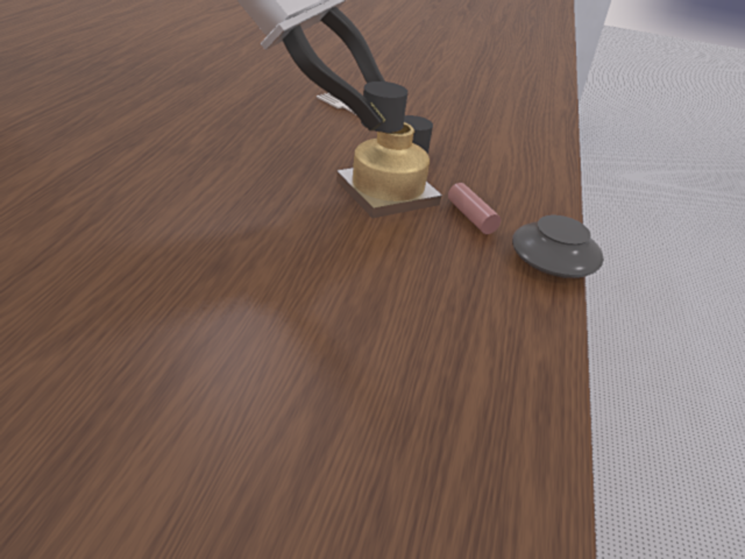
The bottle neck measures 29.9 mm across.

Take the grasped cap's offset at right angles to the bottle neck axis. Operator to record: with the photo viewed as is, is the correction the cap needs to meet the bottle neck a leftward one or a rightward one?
Rightward
